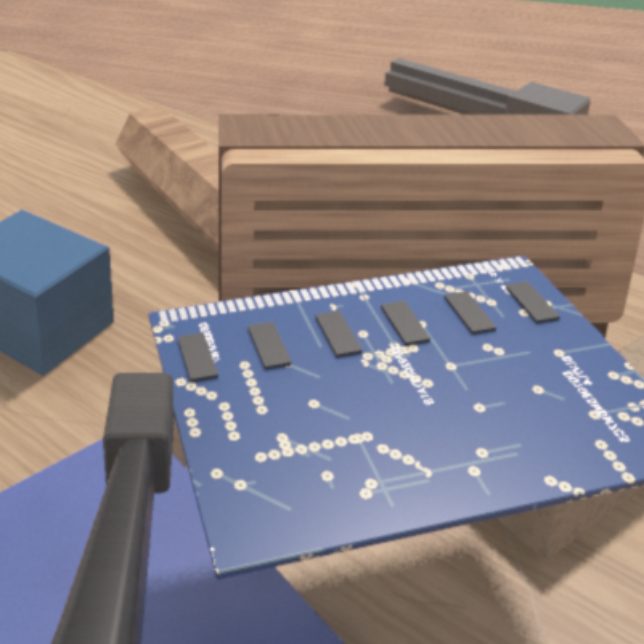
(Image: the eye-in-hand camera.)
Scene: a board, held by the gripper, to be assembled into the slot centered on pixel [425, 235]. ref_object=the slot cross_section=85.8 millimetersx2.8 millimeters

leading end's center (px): (345, 285)
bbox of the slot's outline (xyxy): [257, 230, 593, 240]
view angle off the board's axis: 41.9°
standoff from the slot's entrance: 32 mm
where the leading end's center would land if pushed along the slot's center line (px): (328, 207)
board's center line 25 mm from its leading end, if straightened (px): (362, 365)
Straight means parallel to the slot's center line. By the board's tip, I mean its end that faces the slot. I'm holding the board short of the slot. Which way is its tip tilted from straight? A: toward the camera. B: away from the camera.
A
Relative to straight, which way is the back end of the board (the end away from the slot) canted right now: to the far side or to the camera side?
Far side
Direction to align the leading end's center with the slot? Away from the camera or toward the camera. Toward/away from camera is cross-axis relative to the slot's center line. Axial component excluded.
away
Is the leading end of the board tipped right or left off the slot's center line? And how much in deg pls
12.8° left
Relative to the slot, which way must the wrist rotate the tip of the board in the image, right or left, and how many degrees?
Right, 12.8 degrees
